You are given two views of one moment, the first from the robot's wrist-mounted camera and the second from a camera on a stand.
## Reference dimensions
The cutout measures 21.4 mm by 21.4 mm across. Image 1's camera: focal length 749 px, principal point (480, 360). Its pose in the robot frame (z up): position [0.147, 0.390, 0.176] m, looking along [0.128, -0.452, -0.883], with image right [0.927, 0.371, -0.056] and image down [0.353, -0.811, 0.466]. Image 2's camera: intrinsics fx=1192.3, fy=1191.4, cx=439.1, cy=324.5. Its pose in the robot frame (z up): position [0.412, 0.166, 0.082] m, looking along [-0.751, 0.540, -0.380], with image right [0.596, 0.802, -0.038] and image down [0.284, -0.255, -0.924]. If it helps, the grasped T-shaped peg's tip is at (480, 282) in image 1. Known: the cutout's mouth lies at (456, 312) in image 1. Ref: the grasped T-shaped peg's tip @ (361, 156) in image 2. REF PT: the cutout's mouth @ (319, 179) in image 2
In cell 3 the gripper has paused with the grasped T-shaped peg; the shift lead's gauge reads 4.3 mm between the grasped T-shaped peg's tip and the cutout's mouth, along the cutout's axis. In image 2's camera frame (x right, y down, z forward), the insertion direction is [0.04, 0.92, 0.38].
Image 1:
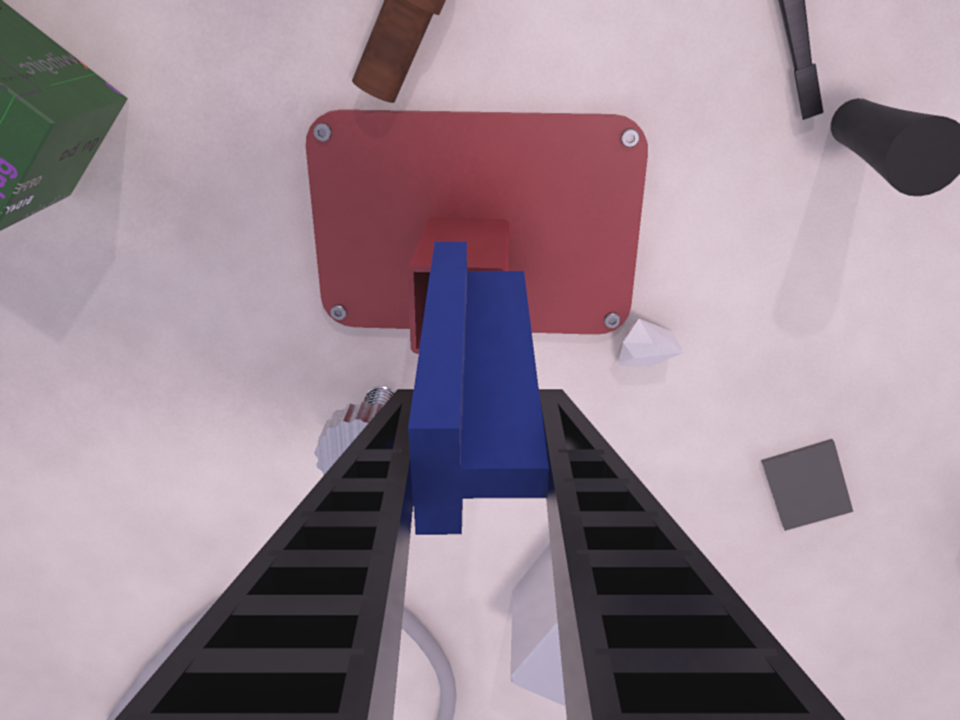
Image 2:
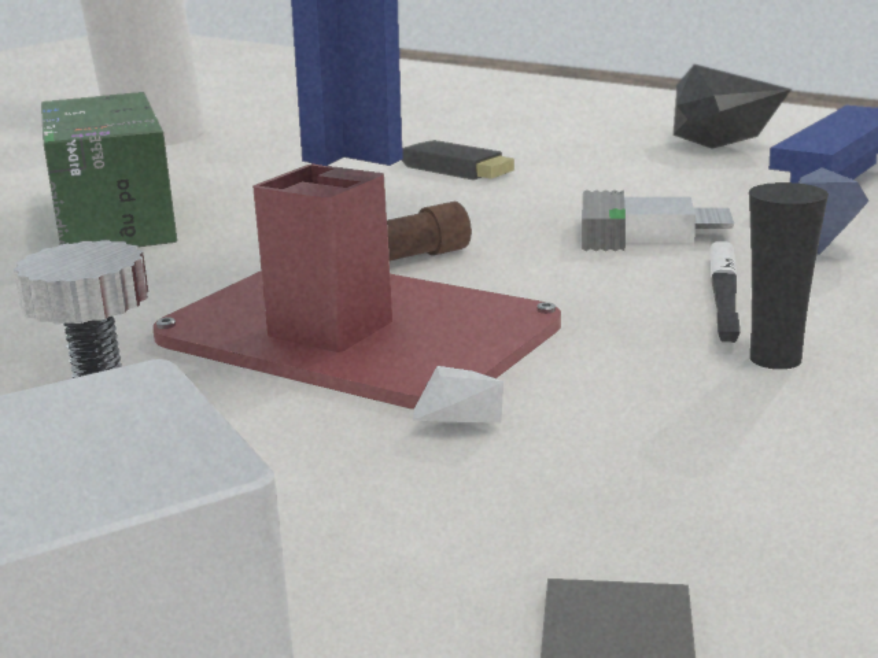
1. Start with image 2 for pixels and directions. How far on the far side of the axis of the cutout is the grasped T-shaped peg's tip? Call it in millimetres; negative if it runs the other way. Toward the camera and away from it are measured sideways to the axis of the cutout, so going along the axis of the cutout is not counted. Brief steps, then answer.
Image 2: tip at (361, 156), cutout at (319, 179)
Image 1: tip at (480, 282), cutout at (456, 312)
Let g be the gap along the axis, d the offset away from image 2's camera, and s the offset to the right in image 2
s ≈ 10.9 mm
In image 2 it looks 5.2 mm out along the axis: 0.97 g + 0.26 d = 5.2
In image 1 it looks 4.0 mm across the axis (right is positive): -0.75 d + 0.67 s = 4.0
Solving: g = 4.2 mm, d = 4.4 mm
=> +4.4
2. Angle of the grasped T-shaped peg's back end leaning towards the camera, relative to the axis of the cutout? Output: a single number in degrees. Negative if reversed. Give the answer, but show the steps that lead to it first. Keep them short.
If it were straight, the grasped T-shaped peg would be seen about 76° from end-on
It's seen about 72° from end-on
Its back end leans 76 - 72 = 4° closer to the camera, so its tip points farther from the camera
=> +4
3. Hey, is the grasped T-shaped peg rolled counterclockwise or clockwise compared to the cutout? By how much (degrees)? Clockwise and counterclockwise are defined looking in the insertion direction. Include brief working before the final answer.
Across its tip, its midline runs from (326, 150) to (396, 162)
Matched to the cutout, that would run from (327, 149) to (396, 162)
So it's rolled about 1° counterclockwise
=> counterclockwise, 1 degree
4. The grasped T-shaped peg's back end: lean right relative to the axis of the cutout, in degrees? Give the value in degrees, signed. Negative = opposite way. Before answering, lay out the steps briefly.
Tip at (361, 156)
30 mm back along its center line: (355, 36)
If it were straight, that would be at (353, 35)
The difference has a component of 2.1 px right
At about 4.15 px/mm, that's 2.1 / 4.15 = 0.5 mm
Its back end leans asin(0.5 / 30) = 1° that way, so its tip points left
=> +1
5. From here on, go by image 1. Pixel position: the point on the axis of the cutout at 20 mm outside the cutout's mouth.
(449, 348)
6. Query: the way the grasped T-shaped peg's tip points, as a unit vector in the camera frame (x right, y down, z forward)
[0.00, -0.51, 0.86]
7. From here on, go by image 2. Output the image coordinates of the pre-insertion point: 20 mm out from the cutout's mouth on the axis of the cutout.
(312, 100)
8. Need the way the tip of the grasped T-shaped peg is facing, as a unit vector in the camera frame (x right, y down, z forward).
[0.01, 0.90, 0.44]
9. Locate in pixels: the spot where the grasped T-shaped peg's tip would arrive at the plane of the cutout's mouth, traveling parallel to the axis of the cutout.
(362, 172)
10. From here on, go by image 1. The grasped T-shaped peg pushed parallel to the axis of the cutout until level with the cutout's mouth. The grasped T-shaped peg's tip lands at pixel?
(480, 276)
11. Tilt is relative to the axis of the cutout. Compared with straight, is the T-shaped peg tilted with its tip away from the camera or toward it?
It's tilted with its tip toward the camera.
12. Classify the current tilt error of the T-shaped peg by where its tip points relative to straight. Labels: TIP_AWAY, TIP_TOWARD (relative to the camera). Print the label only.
TIP_TOWARD
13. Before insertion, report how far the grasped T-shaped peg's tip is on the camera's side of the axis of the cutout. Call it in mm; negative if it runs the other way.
+10.8
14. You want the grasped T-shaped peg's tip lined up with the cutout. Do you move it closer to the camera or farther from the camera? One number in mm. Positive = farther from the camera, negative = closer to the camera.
+10.8
